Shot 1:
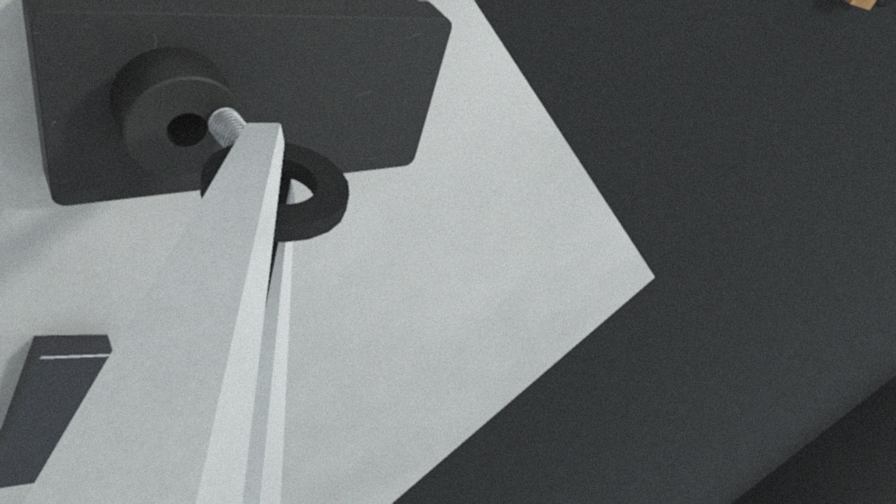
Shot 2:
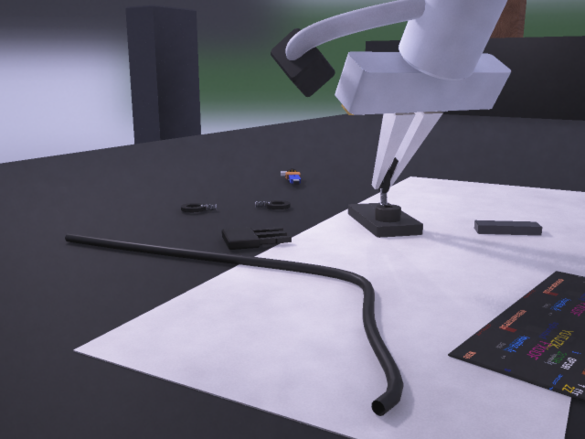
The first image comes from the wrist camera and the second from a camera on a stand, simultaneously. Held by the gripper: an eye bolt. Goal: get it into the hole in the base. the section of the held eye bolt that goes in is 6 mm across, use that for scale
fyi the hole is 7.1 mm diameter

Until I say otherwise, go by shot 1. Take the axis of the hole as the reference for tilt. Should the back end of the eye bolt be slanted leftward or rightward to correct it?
It should be slanted leftward.
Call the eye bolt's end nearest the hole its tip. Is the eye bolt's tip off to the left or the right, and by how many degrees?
The left, 5°
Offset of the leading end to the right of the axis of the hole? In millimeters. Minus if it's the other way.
+6.3
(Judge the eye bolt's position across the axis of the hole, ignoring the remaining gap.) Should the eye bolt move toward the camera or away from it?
toward
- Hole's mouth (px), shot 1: (187,130)
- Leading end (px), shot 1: (223,121)
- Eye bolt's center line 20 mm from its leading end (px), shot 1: (272,184)
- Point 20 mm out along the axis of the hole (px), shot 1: (223,199)
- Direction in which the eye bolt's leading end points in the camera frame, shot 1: [-0.58, -0.62, 0.53]
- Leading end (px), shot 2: (383,204)
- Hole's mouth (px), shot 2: (388,206)
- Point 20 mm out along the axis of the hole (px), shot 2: (389,182)
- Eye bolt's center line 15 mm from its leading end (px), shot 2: (383,186)
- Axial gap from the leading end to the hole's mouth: 0.4 mm
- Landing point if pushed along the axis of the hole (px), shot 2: (383,205)
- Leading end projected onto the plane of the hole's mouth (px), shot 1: (222,120)
